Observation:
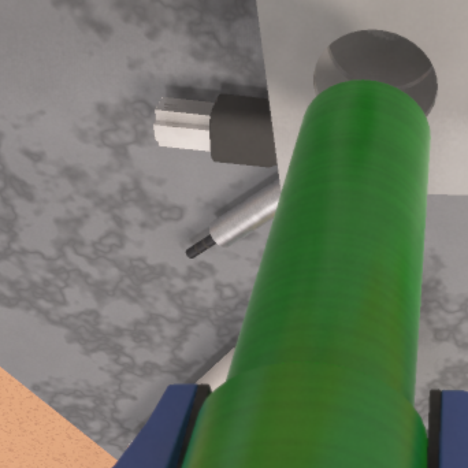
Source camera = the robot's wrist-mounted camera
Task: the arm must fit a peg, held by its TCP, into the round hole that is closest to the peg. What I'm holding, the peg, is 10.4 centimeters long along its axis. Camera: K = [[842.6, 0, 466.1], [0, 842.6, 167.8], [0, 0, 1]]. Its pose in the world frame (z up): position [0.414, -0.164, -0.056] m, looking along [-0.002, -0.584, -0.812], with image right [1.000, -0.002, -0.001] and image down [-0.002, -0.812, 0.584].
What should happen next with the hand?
It's lined up and straight, so slide it straight in.
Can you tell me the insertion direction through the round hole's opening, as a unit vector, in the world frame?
[0.00, 0.00, -1.00]
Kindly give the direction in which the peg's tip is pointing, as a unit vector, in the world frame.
[0.00, 0.00, -1.00]
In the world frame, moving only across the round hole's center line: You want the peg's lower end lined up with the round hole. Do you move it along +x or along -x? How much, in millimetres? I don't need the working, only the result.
0.1 mm +x
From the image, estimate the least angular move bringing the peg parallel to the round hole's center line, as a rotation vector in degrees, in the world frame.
[0, 0, 0]
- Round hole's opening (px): [375, 85]
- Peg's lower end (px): [366, 136]
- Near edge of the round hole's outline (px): [385, 30]
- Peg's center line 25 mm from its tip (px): [352, 214]
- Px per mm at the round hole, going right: 4.6
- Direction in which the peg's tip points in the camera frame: [0.00, -0.58, 0.81]
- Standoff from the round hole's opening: 19.8 mm
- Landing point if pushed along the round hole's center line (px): [375, 86]
